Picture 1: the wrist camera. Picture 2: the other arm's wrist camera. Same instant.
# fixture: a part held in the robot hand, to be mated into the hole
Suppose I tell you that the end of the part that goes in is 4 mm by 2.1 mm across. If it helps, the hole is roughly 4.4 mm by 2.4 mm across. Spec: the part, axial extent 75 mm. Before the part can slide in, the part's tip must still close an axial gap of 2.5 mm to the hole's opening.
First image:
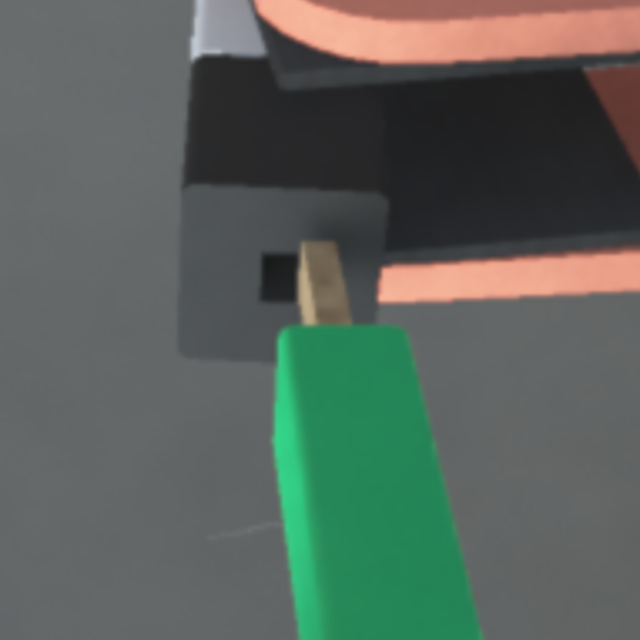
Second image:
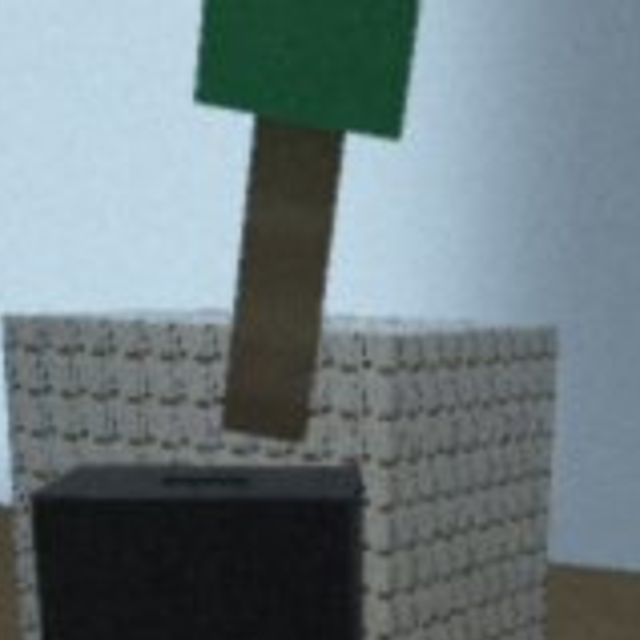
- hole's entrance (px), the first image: [279, 278]
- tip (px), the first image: [316, 267]
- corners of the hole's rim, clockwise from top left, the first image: [262, 252], [299, 254], [296, 304], [259, 302]
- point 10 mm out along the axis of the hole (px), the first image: [277, 383]
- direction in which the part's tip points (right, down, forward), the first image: [0.00, -0.46, 0.89]
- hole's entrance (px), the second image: [205, 480]
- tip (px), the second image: [264, 433]
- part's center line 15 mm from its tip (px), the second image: [304, 92]
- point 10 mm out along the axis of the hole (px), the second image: [196, 265]
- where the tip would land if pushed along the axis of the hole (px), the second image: [265, 486]
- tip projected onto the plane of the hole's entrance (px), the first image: [316, 243]

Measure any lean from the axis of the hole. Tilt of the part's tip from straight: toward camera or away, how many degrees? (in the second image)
Away, 6°

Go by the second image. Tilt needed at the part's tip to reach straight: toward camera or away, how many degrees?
Toward, 6°

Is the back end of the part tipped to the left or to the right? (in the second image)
right

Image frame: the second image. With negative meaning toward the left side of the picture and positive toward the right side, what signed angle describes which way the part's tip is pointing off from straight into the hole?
-9°

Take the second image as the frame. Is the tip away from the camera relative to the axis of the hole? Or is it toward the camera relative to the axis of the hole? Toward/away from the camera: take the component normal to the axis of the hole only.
toward
